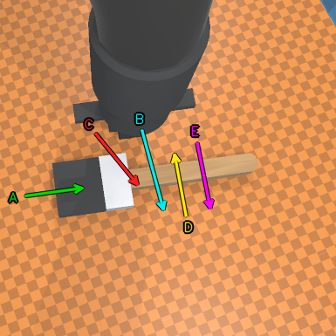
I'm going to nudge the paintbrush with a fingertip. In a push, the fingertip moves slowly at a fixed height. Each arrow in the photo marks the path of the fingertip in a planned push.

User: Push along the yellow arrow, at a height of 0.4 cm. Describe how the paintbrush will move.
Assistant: It slides, and turns counterclockwise by about 20° (seen from above).

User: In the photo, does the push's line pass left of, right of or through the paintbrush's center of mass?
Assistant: Right of it

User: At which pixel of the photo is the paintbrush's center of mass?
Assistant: (132, 180)

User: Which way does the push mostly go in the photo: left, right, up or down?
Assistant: up

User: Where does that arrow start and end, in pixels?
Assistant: From (186, 215) to (174, 155)
